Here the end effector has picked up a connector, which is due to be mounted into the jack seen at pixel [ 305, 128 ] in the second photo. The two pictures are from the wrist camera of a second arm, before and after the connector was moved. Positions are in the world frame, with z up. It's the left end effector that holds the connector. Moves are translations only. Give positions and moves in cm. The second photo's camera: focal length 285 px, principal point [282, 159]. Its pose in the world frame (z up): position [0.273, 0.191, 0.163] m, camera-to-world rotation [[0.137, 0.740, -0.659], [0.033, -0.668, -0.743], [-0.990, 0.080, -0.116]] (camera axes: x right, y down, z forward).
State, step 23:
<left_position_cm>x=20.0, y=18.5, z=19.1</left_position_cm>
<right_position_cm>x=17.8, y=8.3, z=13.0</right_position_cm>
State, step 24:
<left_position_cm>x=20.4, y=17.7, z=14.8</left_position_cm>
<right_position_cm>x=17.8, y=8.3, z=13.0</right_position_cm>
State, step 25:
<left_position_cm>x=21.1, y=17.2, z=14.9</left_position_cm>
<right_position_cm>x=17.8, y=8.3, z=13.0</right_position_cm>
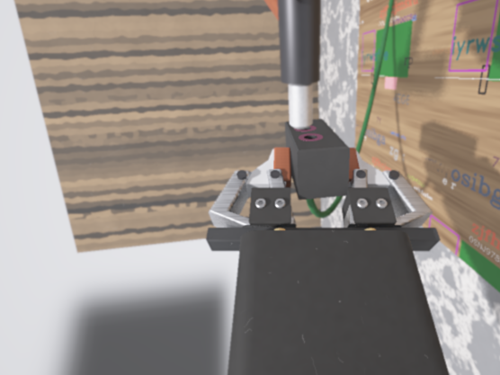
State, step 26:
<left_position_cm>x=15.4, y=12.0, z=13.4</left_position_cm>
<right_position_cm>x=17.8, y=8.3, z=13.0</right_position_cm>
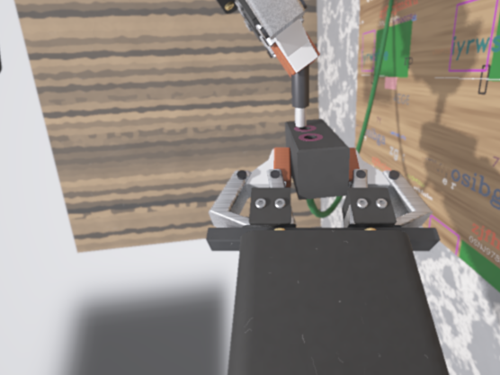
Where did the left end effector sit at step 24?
x=20.4, y=17.7, z=14.8

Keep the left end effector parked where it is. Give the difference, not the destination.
x=0.0, y=0.0, z=0.0
